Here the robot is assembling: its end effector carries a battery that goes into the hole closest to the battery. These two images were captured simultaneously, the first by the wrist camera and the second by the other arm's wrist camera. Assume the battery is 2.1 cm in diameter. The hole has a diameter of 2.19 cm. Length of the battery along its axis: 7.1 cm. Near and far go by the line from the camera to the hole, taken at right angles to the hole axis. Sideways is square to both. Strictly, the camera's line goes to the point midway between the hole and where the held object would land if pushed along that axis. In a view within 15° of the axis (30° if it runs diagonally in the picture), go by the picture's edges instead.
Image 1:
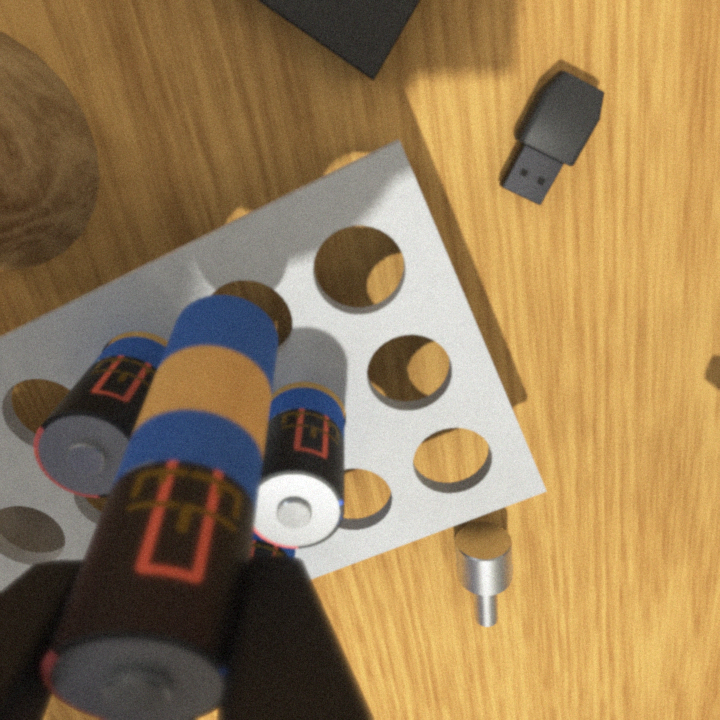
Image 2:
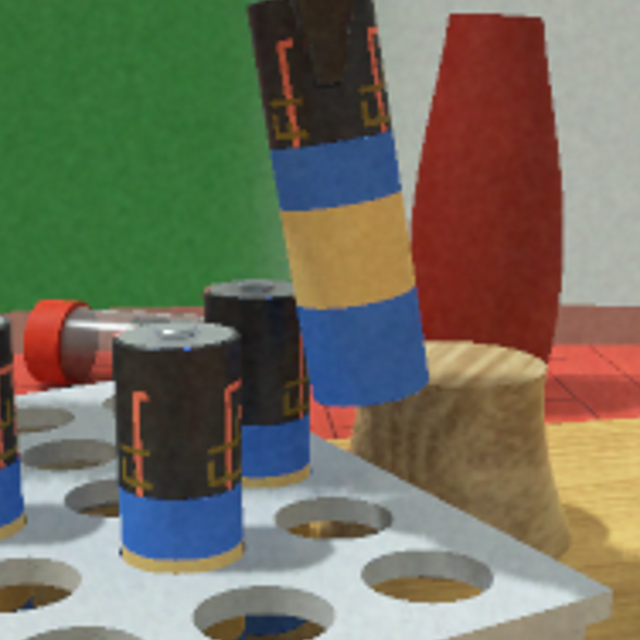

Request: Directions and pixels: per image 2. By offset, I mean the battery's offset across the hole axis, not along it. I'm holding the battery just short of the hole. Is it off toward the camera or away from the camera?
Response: It's off away from the camera.
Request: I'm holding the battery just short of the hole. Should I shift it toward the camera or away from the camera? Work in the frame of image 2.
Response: I should shift it toward the camera.
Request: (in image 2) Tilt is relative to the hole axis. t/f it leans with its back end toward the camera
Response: true
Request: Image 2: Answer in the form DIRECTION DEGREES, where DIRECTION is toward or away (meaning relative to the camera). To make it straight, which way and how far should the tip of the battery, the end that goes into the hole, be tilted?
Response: toward 2
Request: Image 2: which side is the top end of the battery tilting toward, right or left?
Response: left
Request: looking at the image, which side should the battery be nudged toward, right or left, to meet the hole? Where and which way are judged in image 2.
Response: left
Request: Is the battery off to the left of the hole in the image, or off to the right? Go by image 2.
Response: It's off to the right.
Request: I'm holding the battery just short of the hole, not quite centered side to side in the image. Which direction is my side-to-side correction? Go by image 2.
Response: Leftward.
